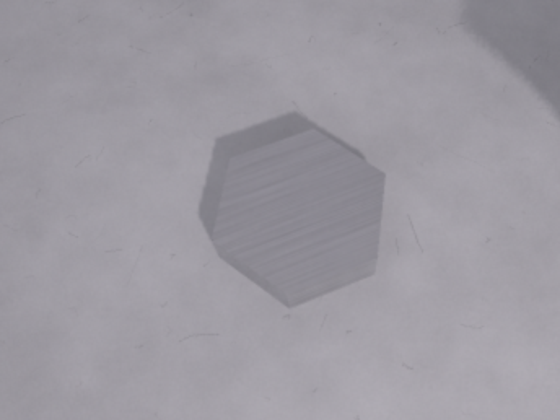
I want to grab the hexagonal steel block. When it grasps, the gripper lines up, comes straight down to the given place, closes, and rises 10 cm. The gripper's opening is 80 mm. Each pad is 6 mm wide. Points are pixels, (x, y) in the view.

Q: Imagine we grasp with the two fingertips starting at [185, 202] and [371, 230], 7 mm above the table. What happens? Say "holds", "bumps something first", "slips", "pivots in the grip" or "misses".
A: bumps something first
